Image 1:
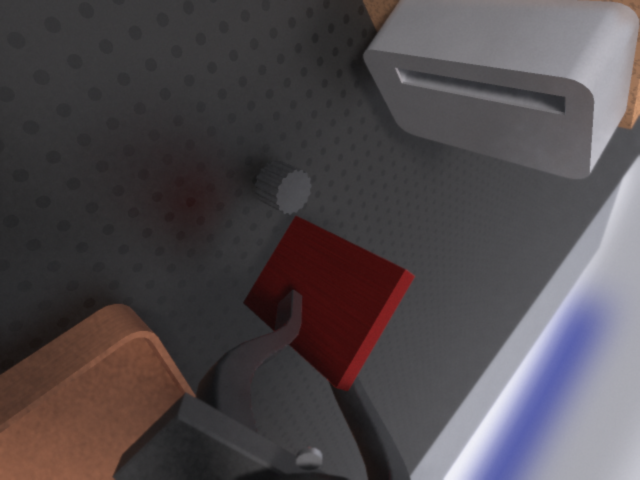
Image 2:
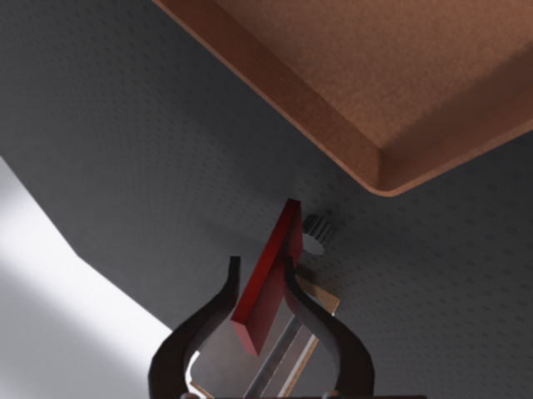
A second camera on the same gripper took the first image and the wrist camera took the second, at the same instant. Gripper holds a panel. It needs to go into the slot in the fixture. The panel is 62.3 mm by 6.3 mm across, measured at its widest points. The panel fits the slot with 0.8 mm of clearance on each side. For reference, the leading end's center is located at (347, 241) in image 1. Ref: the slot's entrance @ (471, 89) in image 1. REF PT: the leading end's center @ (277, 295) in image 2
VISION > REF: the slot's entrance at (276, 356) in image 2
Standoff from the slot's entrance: 70 mm
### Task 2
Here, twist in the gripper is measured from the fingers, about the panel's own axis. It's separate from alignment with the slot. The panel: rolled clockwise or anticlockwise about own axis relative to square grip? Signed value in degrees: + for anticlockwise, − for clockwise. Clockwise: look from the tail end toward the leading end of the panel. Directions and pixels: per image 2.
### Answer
-24
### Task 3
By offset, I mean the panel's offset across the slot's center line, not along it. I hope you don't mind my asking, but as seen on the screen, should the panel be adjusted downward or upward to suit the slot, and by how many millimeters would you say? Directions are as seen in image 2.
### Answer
Downward, 14 mm
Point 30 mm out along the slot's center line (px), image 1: (428, 156)
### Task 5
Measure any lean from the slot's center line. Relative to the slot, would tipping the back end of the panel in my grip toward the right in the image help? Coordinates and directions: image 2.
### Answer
Yes
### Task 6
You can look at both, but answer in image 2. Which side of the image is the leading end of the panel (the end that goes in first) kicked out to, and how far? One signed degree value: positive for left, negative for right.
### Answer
-3°
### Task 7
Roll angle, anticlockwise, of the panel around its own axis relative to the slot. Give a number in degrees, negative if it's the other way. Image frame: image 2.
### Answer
11
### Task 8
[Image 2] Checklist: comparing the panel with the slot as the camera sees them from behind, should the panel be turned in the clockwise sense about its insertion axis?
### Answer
Yes
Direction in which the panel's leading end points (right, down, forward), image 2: [0.10, 0.62, 0.78]
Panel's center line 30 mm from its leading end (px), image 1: (306, 311)
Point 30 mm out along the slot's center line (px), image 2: (274, 344)
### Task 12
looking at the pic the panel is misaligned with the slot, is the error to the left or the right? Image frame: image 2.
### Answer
to the right
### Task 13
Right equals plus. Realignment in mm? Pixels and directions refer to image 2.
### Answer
-3 mm
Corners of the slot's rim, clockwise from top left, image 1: (396, 68), (563, 97), (564, 113), (402, 82)
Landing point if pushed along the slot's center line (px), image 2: (279, 334)
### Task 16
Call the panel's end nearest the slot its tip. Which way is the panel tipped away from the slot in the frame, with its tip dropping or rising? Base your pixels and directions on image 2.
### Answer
dropping
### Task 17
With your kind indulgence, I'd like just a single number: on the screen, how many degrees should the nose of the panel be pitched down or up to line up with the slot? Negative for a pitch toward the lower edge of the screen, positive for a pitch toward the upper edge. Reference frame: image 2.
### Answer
+3°
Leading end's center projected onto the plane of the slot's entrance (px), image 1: (443, 93)
